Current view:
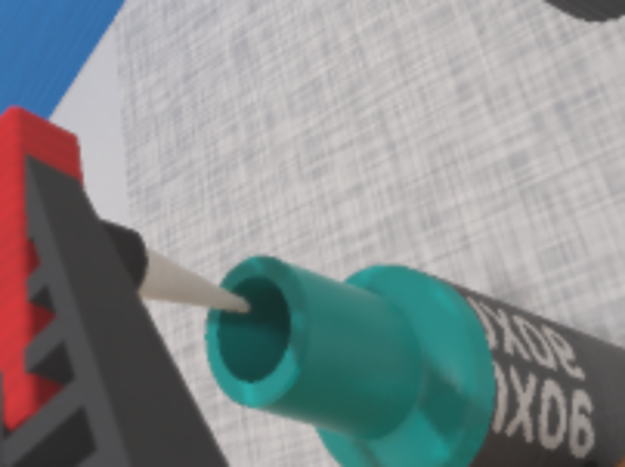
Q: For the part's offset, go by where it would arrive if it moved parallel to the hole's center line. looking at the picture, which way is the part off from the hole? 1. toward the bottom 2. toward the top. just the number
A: 2

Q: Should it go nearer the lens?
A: Yes

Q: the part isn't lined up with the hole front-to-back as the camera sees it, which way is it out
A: back, away from the camera
